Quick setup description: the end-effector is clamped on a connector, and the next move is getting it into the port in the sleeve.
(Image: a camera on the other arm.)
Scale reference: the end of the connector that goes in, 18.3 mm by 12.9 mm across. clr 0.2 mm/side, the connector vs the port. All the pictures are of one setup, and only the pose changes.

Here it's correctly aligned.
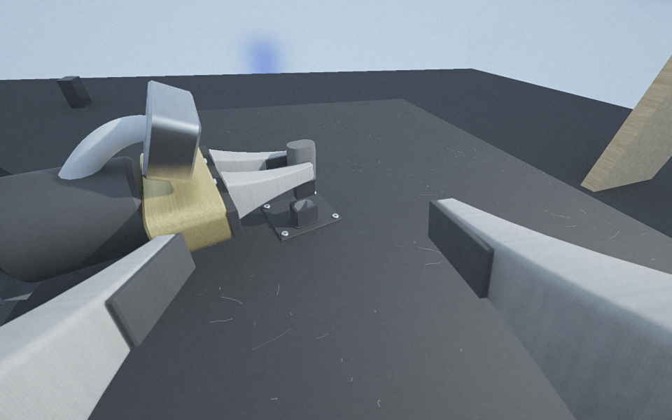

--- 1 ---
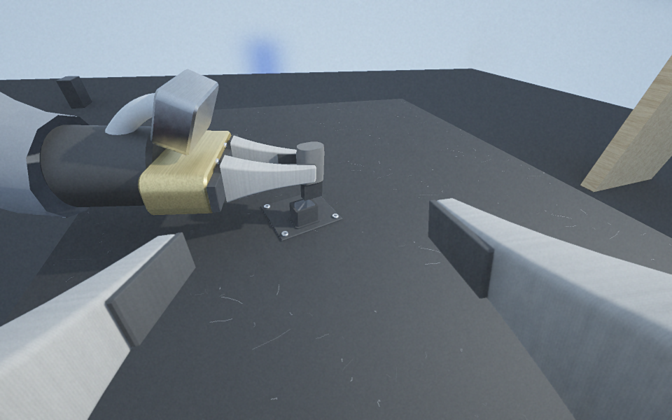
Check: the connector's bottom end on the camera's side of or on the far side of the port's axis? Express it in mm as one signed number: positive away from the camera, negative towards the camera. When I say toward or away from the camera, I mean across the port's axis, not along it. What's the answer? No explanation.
2.4
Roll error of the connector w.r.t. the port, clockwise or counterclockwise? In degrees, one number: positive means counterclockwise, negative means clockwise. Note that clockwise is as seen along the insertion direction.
1
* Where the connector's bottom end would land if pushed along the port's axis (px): (310, 202)
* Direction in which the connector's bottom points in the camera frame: [-0.06, 0.80, 0.59]

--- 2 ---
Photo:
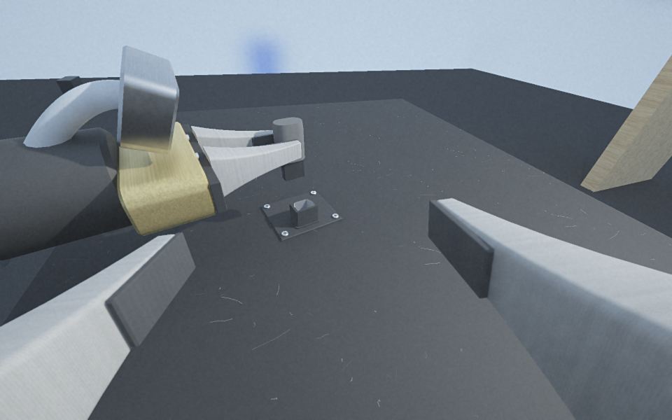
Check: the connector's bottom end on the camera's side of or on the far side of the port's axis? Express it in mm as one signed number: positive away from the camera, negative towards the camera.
5.7
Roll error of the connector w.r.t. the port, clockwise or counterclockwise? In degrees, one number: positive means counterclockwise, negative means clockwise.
1
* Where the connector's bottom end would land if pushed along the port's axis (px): (294, 201)
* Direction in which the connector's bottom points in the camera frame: [-0.03, 0.80, 0.60]

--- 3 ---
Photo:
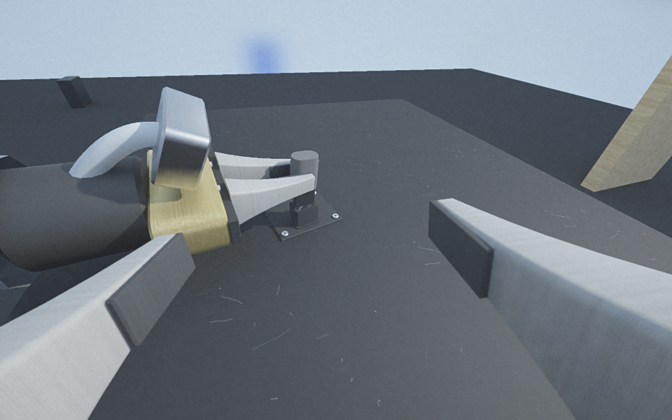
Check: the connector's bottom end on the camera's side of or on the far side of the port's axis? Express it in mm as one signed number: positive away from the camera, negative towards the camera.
1.6
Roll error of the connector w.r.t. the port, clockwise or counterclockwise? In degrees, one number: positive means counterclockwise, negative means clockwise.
-3
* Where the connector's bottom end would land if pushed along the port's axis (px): (302, 203)
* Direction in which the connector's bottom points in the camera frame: [-0.12, 0.77, 0.63]

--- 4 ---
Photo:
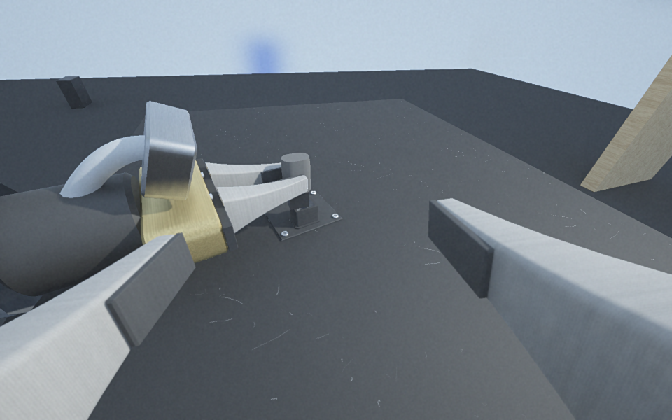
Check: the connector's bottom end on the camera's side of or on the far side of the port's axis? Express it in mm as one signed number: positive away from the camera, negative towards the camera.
-0.2
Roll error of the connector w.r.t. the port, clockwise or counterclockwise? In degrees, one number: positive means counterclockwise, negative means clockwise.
-10
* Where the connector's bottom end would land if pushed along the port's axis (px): (298, 204)
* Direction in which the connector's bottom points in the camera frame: [-0.04, 0.80, 0.60]

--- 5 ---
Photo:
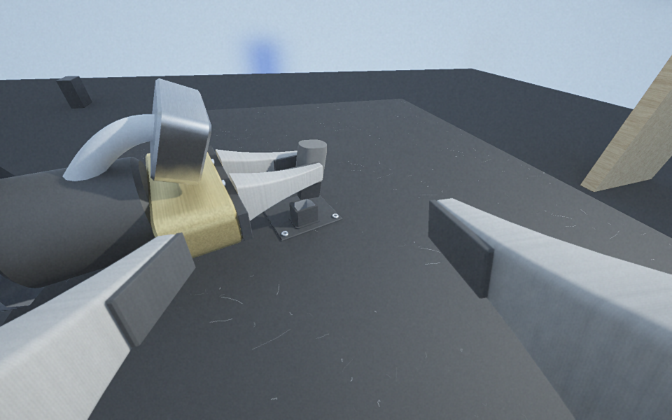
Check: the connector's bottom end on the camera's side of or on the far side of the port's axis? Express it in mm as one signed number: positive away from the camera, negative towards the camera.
-5.6
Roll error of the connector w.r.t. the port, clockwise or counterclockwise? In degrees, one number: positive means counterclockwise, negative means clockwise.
-3
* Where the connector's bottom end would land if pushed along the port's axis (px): (307, 207)
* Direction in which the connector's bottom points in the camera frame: [-0.16, 0.79, 0.60]

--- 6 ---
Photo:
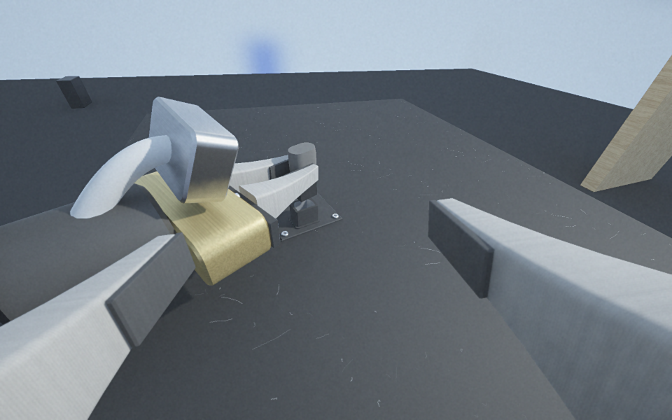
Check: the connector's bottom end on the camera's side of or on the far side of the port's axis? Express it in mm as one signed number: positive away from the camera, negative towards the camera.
3.3
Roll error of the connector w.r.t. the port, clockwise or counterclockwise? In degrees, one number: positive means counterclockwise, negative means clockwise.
10
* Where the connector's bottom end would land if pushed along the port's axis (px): (305, 202)
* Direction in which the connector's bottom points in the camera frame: [-0.01, 0.76, 0.65]

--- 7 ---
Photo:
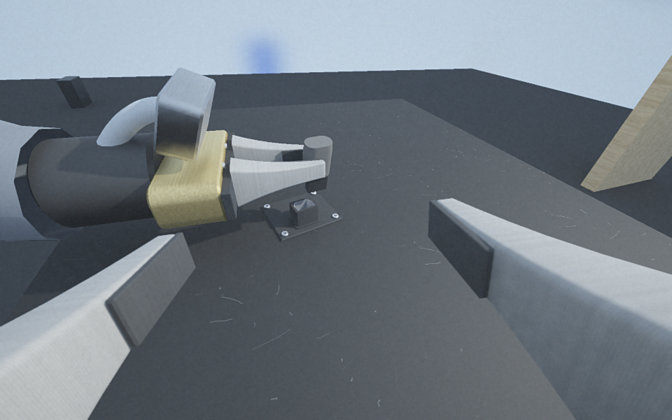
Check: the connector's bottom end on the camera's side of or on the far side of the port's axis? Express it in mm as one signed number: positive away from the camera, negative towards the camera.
5.3
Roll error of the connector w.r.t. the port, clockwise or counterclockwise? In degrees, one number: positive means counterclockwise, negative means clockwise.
-4
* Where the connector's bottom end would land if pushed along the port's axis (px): (314, 200)
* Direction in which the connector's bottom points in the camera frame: [-0.13, 0.67, 0.73]
